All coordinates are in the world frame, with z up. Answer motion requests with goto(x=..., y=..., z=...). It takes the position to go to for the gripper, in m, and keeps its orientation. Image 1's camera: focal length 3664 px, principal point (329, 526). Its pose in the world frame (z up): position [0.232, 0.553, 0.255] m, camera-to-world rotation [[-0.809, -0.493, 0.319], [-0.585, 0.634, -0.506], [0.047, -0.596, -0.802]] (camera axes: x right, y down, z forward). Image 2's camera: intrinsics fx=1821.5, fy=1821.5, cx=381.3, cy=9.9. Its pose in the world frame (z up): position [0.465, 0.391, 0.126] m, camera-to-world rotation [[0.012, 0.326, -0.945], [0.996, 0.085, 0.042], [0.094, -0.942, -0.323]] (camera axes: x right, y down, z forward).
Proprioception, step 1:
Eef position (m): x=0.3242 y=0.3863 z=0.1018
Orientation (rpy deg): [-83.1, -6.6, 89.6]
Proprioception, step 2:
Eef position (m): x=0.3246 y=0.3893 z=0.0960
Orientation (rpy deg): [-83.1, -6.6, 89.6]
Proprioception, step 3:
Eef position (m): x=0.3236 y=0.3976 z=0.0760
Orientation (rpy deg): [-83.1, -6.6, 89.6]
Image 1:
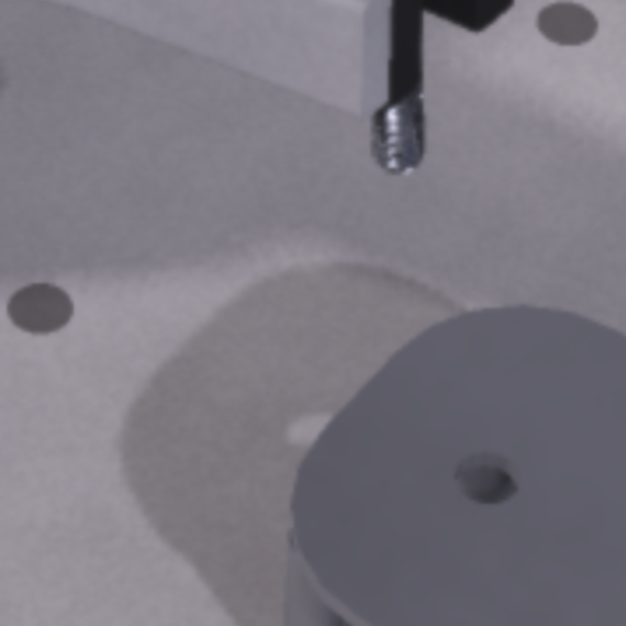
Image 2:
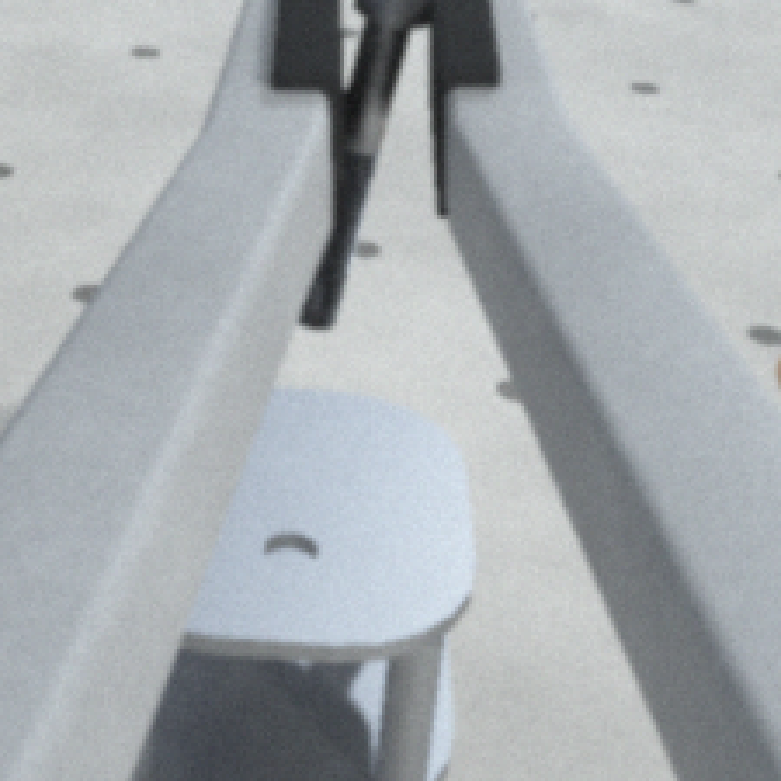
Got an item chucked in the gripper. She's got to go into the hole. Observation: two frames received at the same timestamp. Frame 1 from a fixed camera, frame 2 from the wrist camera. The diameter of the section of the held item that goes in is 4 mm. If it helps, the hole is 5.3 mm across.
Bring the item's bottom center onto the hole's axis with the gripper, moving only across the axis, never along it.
goto(x=0.3123, y=0.3977, z=0.0760)
